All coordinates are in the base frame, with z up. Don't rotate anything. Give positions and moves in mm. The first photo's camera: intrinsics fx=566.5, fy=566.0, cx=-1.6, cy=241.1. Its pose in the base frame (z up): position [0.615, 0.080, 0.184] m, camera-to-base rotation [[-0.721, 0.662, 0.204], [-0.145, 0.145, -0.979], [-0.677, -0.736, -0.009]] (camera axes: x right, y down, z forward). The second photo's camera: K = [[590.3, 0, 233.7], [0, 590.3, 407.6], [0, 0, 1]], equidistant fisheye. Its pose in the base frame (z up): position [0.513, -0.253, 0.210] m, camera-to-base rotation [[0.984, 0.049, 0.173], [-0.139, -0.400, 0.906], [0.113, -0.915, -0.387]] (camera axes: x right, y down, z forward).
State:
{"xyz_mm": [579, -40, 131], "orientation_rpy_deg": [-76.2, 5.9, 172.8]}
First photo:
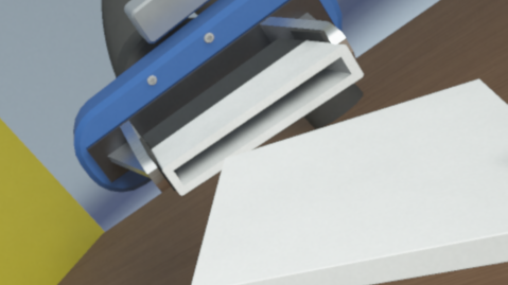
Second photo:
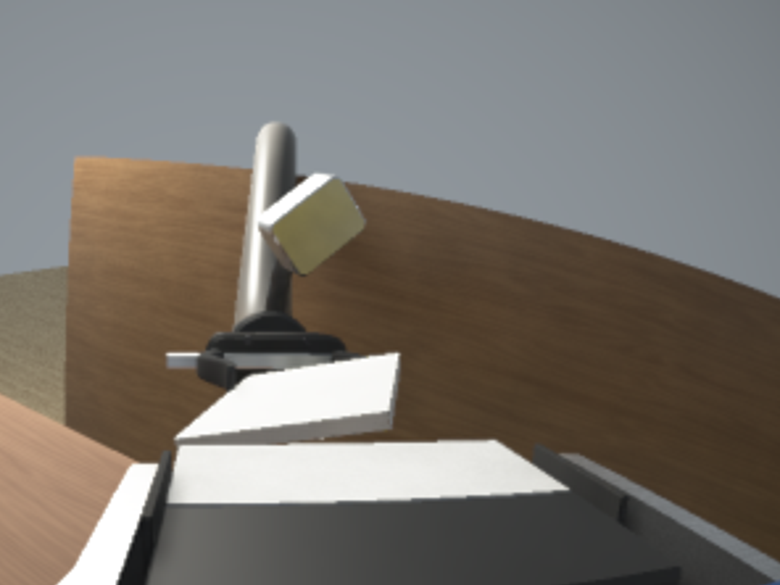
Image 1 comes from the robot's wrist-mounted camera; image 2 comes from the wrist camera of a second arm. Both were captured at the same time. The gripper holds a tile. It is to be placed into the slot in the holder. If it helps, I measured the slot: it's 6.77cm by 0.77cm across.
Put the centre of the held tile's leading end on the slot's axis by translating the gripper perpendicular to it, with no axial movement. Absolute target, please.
[590, -41, 135]
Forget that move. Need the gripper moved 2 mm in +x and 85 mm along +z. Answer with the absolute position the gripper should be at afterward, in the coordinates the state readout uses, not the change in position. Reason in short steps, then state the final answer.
Now at [579, -40, 131]
Move by [2, 0, 85]
x: 579 + 2 = 581
y: -40 + 0 = -40
z: 131 + 85 = 216
=> [581, -40, 216]
